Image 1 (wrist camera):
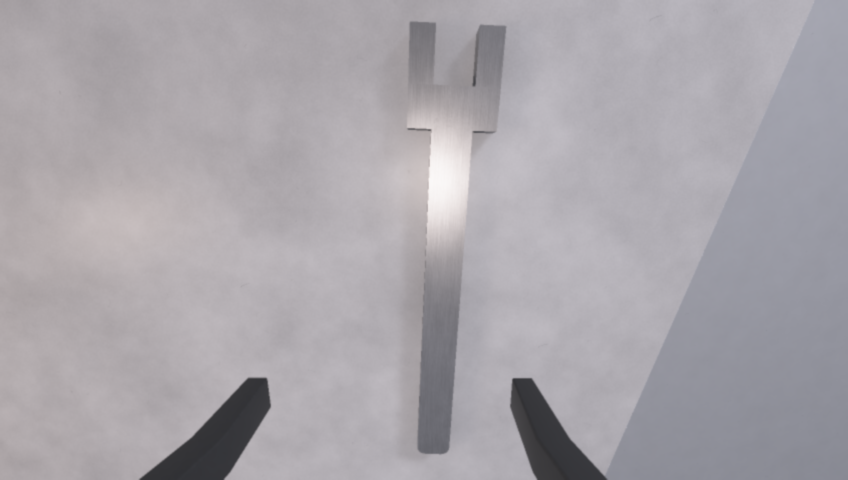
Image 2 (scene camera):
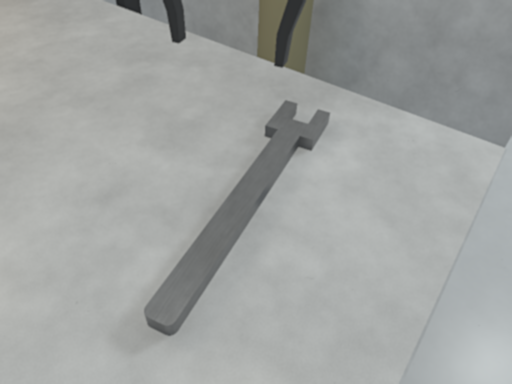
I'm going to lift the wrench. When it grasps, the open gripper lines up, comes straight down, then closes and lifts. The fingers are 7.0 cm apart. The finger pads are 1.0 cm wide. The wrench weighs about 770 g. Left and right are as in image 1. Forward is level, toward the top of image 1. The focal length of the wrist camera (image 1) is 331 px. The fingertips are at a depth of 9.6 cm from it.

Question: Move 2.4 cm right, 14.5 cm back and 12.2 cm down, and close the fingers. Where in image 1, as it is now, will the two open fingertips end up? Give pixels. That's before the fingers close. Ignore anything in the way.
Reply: [396, 447] and [489, 447]

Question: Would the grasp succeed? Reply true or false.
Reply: false

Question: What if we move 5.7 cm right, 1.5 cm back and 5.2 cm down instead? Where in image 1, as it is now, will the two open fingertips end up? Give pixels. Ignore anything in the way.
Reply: [450, 342] and [605, 342]

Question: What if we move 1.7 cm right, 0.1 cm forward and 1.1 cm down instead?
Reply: [337, 367] and [555, 367]

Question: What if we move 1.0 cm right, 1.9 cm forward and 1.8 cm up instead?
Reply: [265, 375] and [581, 376]
